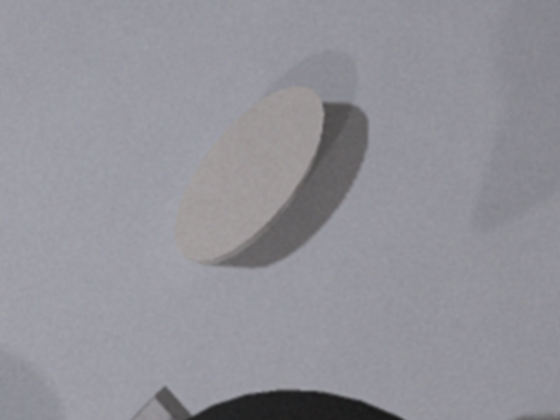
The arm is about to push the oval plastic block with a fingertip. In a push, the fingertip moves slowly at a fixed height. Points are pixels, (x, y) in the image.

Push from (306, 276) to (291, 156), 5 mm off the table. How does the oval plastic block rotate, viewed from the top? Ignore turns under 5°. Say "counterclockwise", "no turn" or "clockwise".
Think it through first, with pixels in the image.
In the image, it goes mostly up.
The center of mass is at (252, 176).
The push's line passes right of the center of mass.
Pushing up, right of the center of mass, turns it counterclockwise.
Answer: counterclockwise
